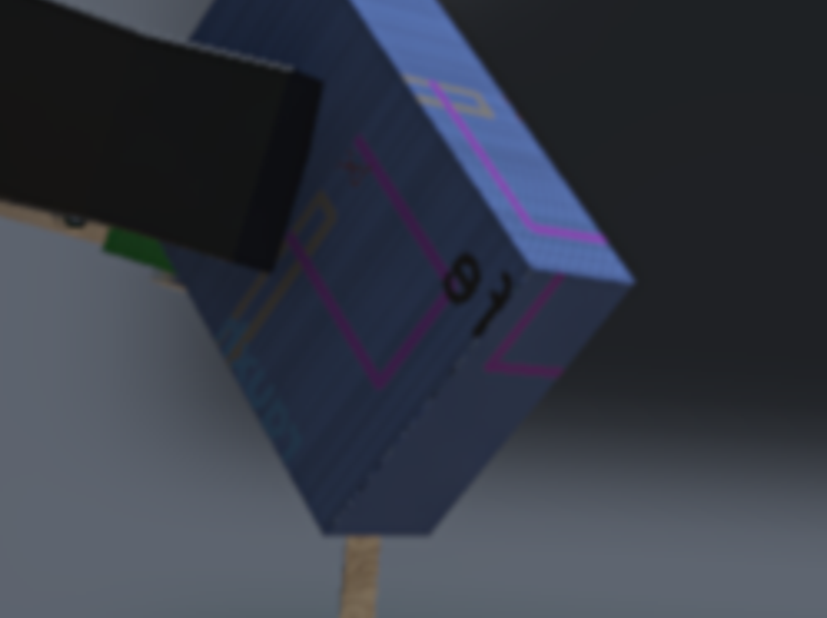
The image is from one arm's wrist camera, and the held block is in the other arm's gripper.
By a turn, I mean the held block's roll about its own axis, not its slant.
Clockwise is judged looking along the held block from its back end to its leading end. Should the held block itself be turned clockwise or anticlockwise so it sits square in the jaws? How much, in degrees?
Anticlockwise, 9°
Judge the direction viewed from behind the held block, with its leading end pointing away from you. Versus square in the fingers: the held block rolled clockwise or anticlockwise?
Clockwise
